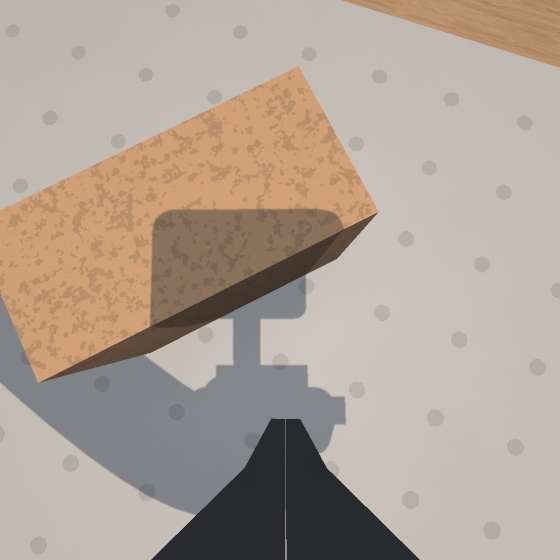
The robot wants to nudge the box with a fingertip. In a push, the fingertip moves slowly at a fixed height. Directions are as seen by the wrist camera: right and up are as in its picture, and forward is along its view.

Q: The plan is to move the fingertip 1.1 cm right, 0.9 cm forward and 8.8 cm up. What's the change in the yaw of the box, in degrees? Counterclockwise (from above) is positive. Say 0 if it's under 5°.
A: 21
